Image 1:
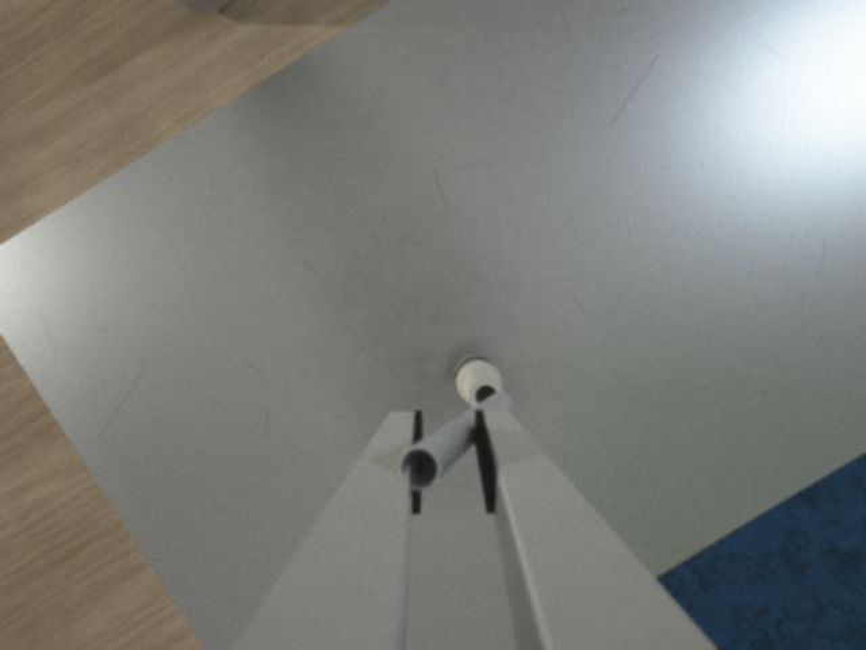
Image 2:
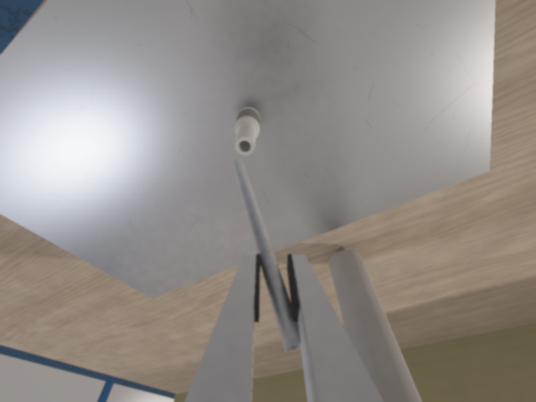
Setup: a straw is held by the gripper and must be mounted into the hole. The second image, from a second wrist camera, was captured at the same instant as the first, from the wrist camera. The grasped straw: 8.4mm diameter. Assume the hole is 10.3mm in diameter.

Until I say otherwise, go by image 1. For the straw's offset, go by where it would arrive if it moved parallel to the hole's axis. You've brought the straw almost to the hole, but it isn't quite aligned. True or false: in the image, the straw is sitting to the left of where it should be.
False

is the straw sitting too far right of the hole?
yes

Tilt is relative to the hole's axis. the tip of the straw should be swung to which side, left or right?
left

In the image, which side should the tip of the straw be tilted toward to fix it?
Left

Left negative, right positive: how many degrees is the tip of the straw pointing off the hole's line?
15°

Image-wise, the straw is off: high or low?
High

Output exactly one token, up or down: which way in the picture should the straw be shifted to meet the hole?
down

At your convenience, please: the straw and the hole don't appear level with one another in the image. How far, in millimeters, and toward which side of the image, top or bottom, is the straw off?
Toward the top, 2.6 mm

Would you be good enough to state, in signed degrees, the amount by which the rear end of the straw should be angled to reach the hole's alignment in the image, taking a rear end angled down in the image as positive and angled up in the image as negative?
+5°
